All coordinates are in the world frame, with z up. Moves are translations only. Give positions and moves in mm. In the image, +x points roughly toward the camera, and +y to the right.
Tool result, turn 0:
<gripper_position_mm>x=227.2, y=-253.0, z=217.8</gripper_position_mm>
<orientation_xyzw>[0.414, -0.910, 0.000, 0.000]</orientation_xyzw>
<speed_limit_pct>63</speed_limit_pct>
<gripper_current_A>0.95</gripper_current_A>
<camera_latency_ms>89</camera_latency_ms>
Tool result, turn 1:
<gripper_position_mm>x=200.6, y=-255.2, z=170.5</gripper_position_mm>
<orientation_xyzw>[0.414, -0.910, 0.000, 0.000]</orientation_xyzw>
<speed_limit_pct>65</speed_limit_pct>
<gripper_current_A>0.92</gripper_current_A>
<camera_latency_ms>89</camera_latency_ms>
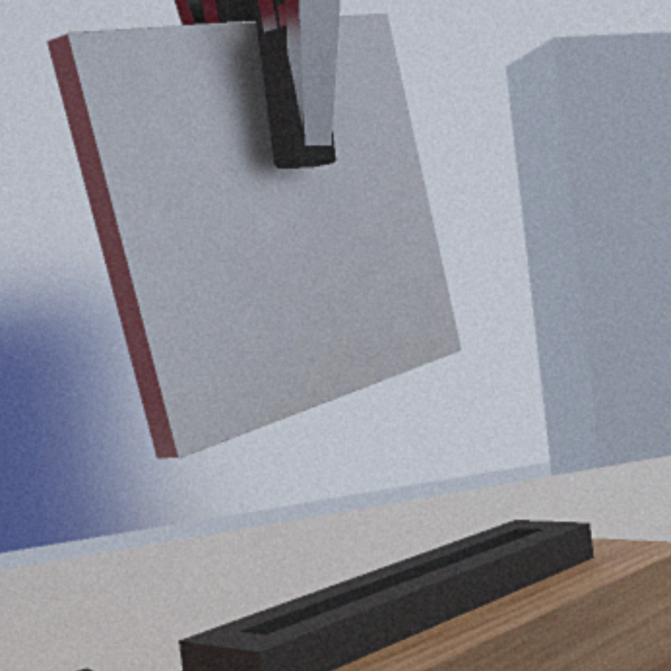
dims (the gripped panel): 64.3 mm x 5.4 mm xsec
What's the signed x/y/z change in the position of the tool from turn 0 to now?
x=-26.6, y=-2.2, z=-47.3
